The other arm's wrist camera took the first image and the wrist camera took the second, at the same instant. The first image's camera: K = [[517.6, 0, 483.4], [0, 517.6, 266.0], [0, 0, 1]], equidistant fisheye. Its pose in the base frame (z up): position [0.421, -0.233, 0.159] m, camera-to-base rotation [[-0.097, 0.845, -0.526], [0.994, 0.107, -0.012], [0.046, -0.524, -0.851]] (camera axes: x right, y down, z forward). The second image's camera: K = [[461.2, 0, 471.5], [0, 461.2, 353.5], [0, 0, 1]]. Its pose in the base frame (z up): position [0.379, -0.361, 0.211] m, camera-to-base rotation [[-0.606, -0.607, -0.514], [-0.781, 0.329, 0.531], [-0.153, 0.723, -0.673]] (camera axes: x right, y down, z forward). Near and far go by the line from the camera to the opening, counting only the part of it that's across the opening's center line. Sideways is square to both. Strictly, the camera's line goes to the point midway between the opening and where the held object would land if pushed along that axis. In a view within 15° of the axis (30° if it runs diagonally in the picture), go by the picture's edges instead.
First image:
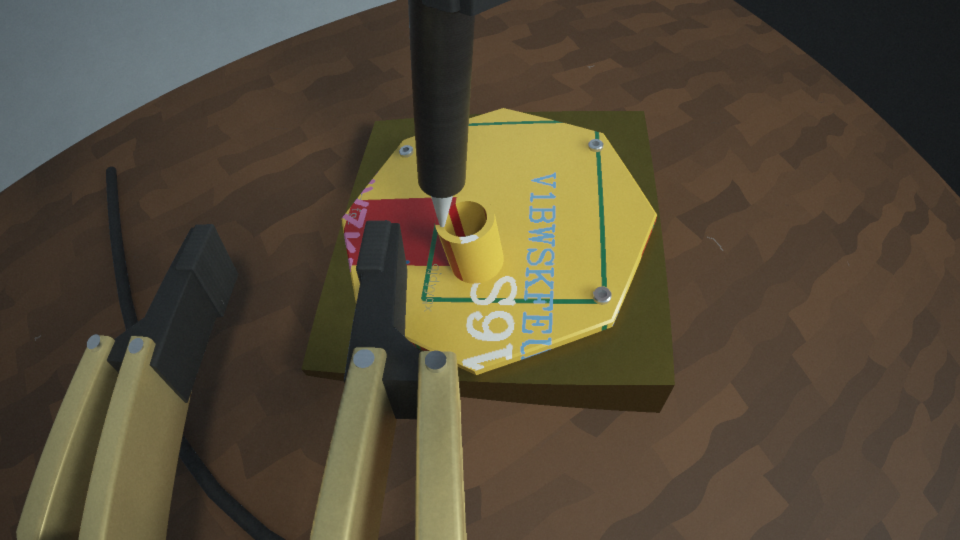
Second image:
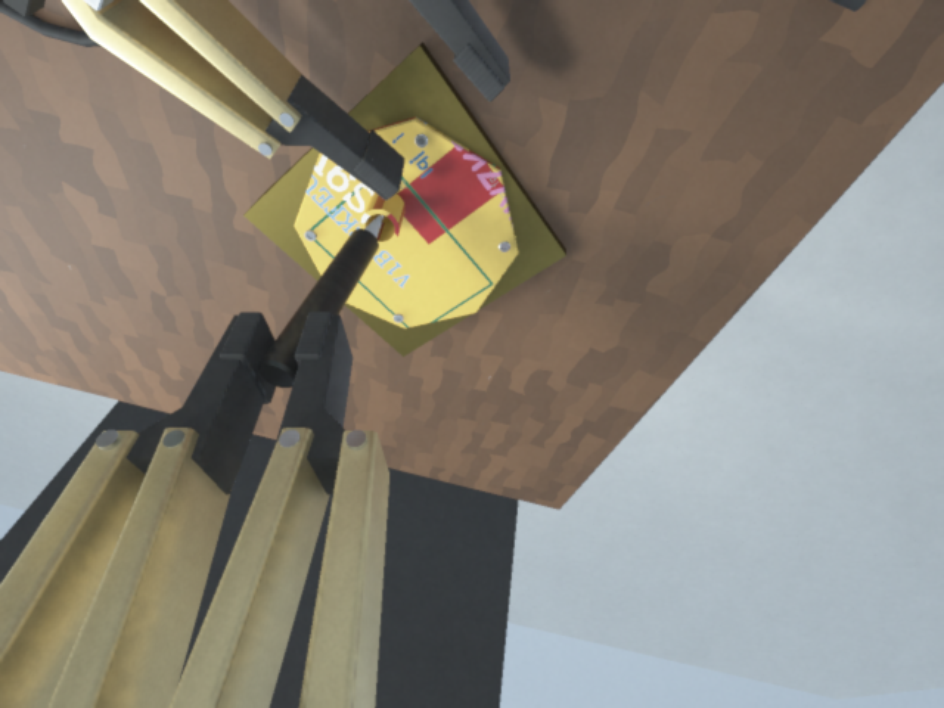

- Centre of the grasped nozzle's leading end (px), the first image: (442, 225)
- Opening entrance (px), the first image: (464, 218)
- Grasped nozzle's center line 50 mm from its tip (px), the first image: (441, 87)
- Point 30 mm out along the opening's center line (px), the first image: (442, 142)
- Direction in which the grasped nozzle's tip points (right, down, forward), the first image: [-0.06, 0.49, 0.87]
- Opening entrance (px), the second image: (379, 228)
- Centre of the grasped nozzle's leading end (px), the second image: (381, 216)
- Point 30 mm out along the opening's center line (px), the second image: (367, 262)
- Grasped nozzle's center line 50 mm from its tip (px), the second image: (334, 288)
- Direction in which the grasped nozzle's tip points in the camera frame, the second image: [0.19, -0.70, 0.68]
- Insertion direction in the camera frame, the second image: [0.00, -0.65, 0.76]
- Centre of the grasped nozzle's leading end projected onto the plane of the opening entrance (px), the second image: (382, 213)
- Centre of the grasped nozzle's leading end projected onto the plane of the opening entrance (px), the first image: (444, 230)

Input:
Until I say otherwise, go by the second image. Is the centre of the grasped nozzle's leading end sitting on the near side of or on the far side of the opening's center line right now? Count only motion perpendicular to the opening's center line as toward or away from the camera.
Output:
Near side

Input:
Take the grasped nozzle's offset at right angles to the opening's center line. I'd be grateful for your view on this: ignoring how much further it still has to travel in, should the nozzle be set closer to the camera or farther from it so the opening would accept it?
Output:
farther

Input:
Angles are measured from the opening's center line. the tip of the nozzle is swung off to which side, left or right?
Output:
right

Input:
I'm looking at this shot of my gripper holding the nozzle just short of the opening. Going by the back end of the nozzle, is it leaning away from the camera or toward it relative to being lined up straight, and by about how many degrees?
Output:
Away from the camera, 10°

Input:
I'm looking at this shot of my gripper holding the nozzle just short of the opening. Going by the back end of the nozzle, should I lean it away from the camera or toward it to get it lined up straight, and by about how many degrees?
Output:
Toward the camera, 10°

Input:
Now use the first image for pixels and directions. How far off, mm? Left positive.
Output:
7 mm

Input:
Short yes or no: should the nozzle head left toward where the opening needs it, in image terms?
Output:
No

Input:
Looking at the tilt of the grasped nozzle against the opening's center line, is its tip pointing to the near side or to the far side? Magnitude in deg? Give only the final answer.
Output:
Far side, 7°
